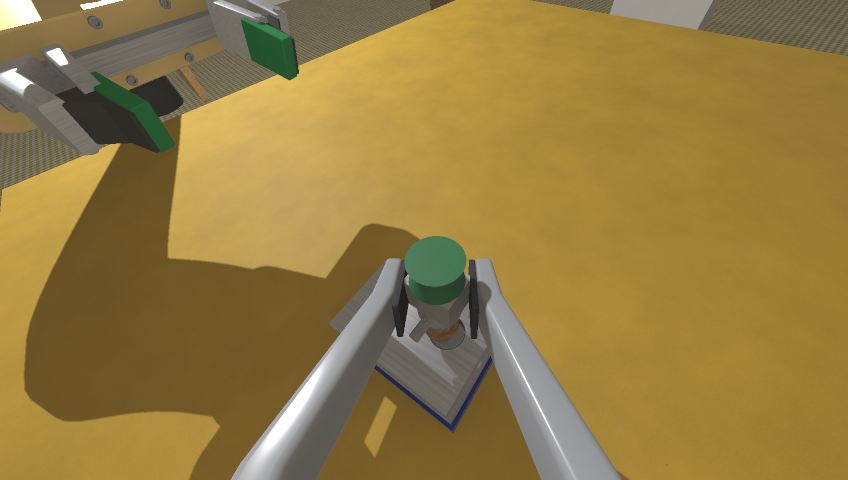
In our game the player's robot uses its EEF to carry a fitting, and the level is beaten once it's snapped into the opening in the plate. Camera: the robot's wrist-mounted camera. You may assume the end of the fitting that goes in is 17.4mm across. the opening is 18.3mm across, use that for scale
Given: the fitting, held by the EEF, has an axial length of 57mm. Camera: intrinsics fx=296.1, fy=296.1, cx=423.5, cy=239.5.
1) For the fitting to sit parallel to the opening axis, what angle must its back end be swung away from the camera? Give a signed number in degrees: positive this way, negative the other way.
1

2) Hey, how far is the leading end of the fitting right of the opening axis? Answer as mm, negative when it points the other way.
-2.2

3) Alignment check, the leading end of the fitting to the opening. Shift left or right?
right

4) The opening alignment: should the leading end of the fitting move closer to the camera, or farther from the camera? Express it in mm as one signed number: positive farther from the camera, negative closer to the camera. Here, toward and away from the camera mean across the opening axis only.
0.2
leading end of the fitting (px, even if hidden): (441, 327)
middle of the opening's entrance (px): (447, 331)
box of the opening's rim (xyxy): [429, 315, 464, 349]
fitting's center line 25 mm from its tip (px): (439, 303)
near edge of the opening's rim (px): (451, 348)
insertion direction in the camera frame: [0.17, 0.64, 0.75]
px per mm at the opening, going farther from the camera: 1.9
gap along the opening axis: 7.1 mm
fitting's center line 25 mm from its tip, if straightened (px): (434, 303)
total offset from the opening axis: 2.2 mm
